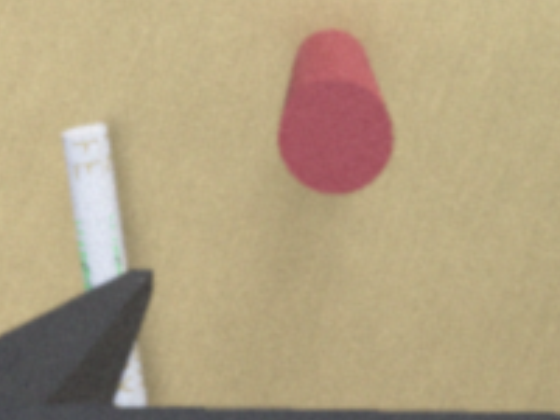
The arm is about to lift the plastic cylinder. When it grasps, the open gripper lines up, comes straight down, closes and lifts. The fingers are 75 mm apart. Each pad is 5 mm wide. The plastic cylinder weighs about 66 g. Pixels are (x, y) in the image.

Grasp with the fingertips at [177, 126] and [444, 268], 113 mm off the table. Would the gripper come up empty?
Yes.
